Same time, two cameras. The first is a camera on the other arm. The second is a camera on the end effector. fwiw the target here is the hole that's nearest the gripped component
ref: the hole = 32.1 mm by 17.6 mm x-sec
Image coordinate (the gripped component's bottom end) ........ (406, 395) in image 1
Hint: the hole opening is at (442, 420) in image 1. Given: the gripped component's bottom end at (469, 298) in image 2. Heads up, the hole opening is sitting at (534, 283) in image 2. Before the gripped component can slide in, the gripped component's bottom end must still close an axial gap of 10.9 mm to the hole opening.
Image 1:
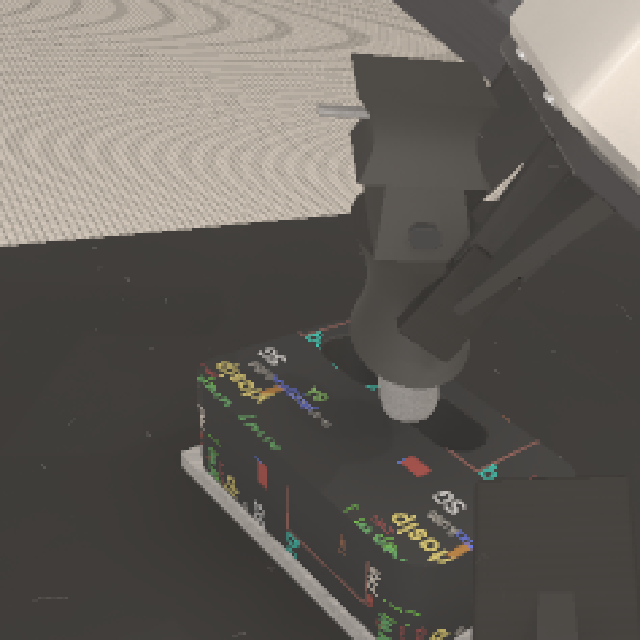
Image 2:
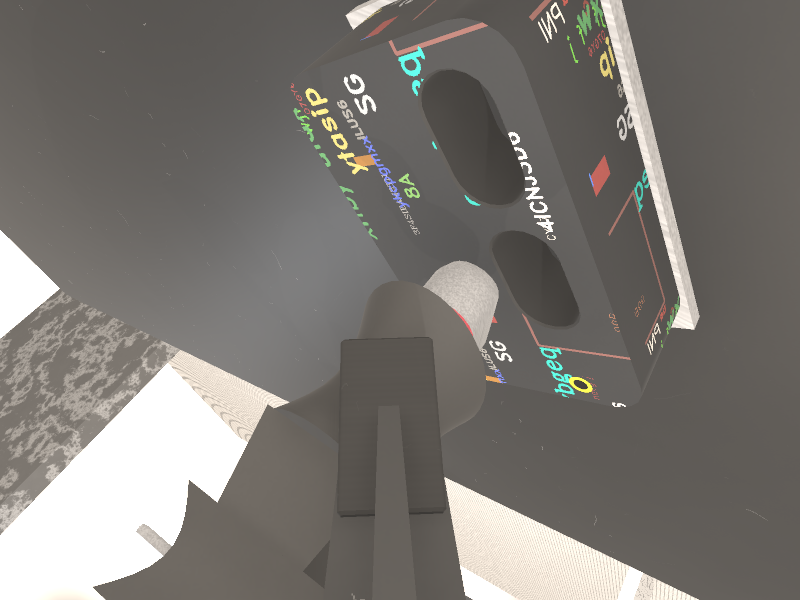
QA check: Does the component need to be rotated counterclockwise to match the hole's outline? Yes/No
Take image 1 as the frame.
Yes
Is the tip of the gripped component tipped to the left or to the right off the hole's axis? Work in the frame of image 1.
Right
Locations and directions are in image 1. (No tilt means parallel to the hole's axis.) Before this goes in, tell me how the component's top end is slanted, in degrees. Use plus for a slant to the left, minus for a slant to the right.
+2°
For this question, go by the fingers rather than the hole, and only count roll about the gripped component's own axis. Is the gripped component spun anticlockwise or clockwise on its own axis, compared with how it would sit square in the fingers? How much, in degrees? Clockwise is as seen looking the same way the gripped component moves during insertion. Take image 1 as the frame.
0°
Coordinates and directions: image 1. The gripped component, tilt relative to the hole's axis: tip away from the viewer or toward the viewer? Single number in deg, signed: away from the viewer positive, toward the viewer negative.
0
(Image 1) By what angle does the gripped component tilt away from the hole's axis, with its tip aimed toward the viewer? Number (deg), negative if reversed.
0
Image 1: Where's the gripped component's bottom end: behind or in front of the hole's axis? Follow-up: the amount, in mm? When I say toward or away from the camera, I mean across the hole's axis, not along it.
5 mm in front
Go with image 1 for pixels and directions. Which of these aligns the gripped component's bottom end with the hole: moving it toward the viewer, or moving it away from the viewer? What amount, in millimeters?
5 mm away
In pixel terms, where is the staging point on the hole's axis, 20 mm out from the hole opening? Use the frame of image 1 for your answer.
(448, 364)
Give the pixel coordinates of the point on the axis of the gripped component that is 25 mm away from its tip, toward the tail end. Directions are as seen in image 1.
(410, 319)
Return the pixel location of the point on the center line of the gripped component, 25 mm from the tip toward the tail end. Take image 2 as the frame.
(412, 374)
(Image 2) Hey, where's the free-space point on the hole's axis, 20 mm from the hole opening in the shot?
(497, 343)
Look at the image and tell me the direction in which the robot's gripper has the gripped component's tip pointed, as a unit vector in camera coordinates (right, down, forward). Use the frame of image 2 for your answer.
[0.57, -0.68, 0.47]
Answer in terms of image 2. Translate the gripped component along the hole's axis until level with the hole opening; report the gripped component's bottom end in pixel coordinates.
(489, 268)
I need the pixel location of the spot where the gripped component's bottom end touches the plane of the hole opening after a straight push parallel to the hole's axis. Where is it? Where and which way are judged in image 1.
(403, 425)
